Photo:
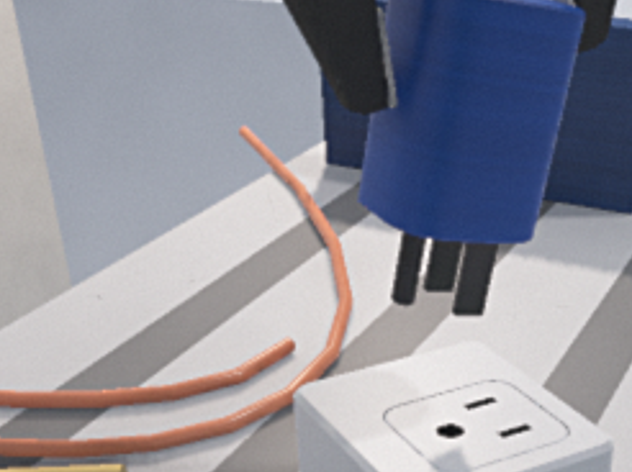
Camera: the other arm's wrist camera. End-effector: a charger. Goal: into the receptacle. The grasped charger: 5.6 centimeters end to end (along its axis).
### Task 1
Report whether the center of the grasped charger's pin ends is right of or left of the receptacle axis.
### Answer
Left
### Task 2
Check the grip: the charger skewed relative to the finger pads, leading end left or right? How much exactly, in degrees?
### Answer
Left, 20.6°
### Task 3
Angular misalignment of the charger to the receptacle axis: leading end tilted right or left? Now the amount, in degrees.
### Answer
Left, 10.6°
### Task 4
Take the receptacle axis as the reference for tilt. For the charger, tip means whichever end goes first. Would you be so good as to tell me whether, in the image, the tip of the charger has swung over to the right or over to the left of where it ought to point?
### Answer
It has swung 10.6° over to the left.
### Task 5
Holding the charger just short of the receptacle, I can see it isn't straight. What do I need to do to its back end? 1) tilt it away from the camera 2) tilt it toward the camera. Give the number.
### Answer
2
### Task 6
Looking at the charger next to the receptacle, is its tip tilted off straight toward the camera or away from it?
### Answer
Its tip is tilted off toward the camera.
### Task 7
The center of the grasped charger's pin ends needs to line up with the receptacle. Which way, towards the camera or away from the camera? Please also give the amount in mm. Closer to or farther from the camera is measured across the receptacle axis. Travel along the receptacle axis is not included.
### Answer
Towards, 10.3 mm
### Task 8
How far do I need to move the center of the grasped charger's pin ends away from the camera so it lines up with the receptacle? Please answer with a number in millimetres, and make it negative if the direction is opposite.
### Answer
-10.3
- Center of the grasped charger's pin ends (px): (429, 303)
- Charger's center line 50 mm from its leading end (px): (482, 28)
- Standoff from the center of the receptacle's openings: 20.9 mm
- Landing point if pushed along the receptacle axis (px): (429, 397)
